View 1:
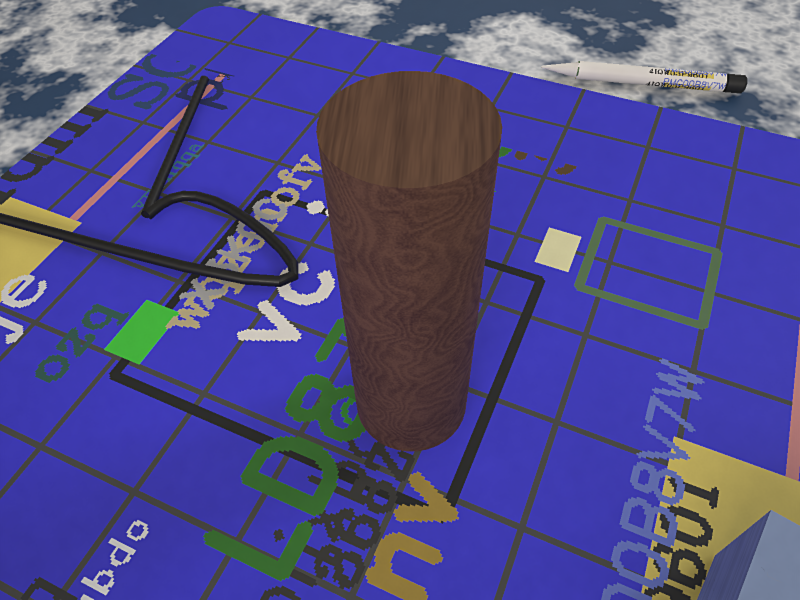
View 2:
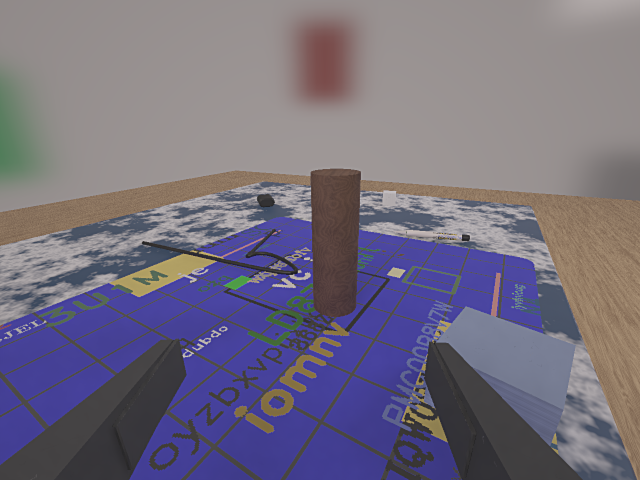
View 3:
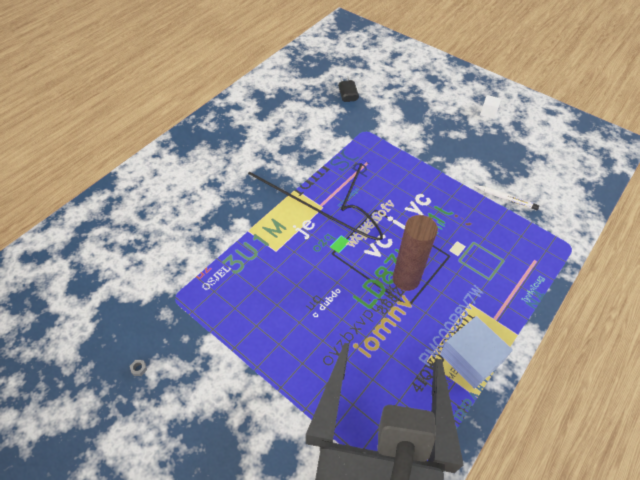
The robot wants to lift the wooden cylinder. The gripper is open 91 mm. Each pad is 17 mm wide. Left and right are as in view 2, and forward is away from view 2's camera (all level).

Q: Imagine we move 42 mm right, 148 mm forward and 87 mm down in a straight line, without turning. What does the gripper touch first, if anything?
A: The block
